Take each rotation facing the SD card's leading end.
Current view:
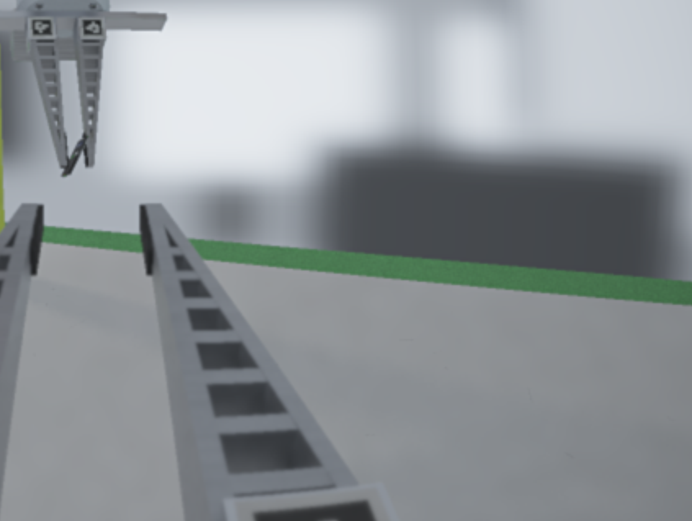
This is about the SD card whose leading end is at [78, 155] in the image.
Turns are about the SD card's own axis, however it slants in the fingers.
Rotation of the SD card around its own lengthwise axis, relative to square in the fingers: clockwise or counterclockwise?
Clockwise

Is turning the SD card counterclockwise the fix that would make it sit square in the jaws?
Yes
